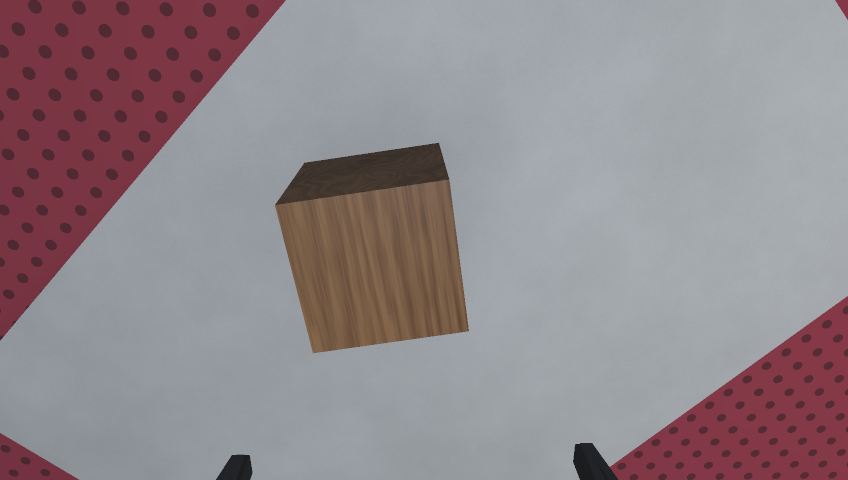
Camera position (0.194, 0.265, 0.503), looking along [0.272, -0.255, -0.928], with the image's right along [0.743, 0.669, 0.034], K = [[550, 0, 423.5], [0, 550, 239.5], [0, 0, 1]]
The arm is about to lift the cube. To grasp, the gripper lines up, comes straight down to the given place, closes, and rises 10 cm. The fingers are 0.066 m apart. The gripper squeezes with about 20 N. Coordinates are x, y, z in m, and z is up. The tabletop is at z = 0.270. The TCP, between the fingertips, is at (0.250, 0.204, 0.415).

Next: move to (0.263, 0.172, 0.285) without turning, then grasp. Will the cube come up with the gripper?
No.

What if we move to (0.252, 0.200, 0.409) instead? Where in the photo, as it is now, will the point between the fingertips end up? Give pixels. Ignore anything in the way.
(410, 455)

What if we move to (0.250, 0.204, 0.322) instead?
(410, 268)
